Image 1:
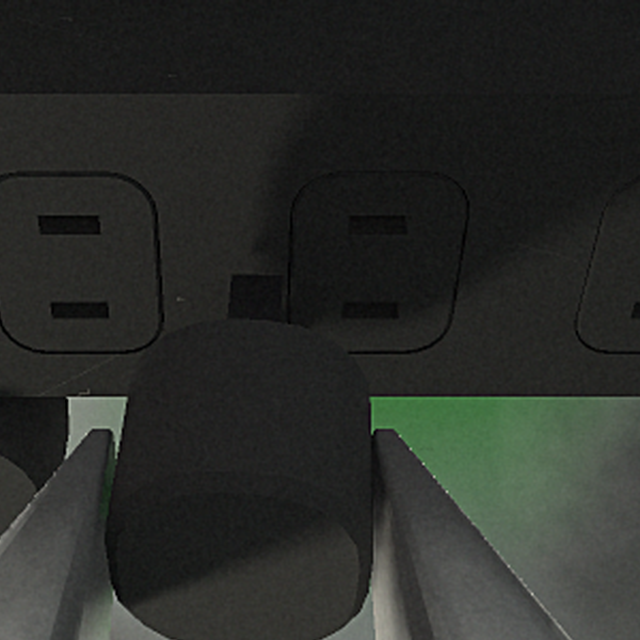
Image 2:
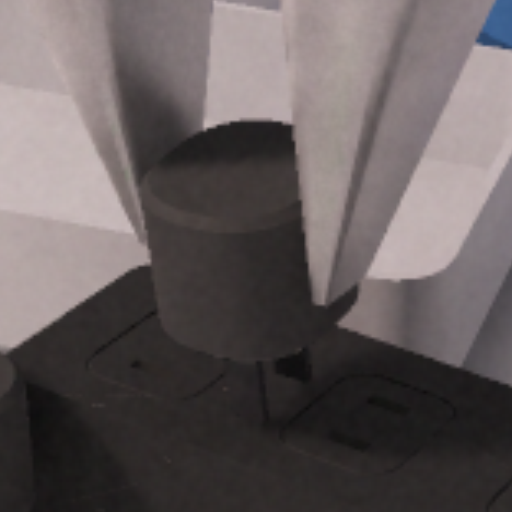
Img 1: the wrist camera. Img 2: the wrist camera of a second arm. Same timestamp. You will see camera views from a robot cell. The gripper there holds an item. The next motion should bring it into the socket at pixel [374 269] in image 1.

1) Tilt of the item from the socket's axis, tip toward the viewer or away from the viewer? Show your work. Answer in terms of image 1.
Tip at x=257, y=316
30 mm back along its center line: x=243, y=497
If it were straight, that would be at x=259, y=480
The difference has a component of 16.9 px away from the viewer
At about 6.5 px/mm, that's 16.9 / 6.5 = 2.6 mm
Its back end leans asin(2.6 / 30) = 5° that way, so its tip points toward the viewer
Answer: toward
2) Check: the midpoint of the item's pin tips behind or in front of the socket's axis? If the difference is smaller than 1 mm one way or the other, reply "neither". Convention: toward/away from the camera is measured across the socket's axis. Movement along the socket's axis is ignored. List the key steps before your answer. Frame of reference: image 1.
Image 1: tip at x=257, y=316, socket at x=374, y=269
Image 2: tip at x=272, y=397, socket at x=368, y=422
Let g be the gap along the axis, d the offset away from image 1's camera, and s the offset to the right in image 1
s ≈ -15.2 mm
In image 1 it looks 3.4 mm out along the axis: 0.56 g + 0.82 d + 0.08 s = 3.4
In image 2 it looks 3.4 mm out along the axis: 0.84 g - 0.5 d - 0.22 s = 3.4
Solving: g = 2.4 mm, d = 4.0 mm
Answer: behind
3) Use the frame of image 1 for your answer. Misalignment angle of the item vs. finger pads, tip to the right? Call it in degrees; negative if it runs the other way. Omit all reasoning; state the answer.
3
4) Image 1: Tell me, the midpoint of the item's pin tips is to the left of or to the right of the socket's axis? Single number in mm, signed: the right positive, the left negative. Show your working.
Tip at x=257, y=316, socket at x=374, y=269
Gap along the axis ≈ 2.3 mm
Pushed straight in, it lands at x=256, y=305
Its miss has a component of 120.2 px to the left
Scale that way ≈ 7.89 px/mm
Offset = 120.2 / 7.89 = 15.2 mm
Answer: -15.2
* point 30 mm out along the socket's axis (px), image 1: x=397, y=428
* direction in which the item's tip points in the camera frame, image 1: [0.06, -0.77, 0.64]
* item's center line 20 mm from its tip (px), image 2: x=259, y=290
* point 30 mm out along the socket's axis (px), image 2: x=373, y=255
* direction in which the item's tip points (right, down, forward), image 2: [0.02, 0.73, 0.68]
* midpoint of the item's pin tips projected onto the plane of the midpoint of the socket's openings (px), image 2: x=272, y=410
